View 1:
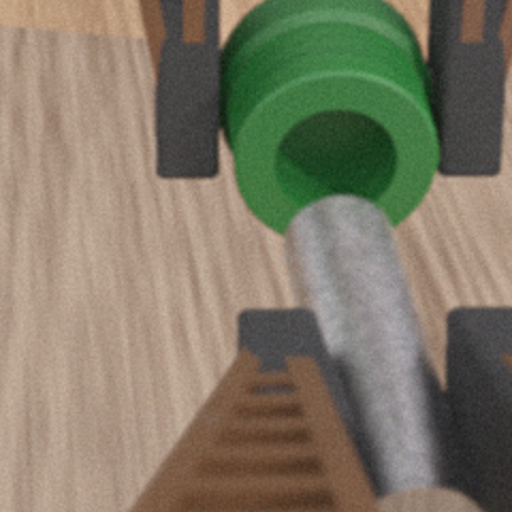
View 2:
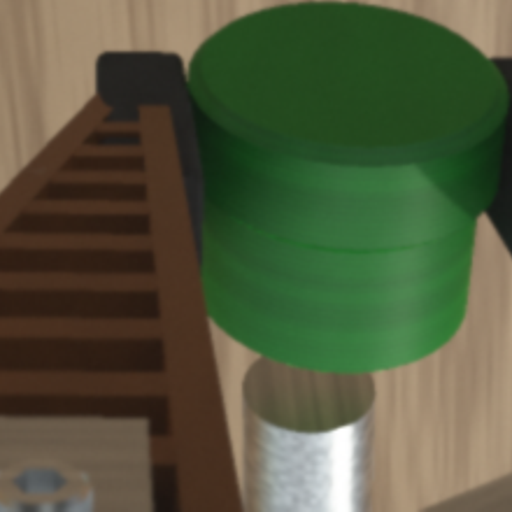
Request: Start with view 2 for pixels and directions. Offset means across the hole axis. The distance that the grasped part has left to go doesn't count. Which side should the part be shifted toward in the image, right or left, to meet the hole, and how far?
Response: Right, 1.3 mm

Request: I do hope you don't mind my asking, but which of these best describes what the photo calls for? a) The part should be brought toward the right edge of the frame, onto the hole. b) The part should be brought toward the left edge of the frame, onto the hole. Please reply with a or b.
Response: a

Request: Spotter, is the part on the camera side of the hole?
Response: No

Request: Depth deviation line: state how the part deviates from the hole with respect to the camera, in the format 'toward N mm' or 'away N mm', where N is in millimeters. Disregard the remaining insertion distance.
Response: away 2.4 mm

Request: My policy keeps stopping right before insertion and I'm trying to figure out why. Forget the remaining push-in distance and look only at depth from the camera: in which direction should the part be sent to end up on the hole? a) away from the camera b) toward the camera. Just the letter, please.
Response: b

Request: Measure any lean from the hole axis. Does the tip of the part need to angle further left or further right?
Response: Further right
